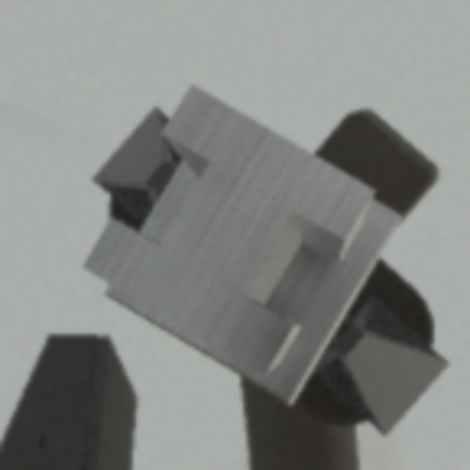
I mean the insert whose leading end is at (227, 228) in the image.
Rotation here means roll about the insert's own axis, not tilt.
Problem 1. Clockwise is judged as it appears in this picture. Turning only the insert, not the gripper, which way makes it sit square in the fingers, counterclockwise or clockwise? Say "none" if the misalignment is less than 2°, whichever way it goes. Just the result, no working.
clockwise
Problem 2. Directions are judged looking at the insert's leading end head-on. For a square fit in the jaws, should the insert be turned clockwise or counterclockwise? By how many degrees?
clockwise, 10.6°
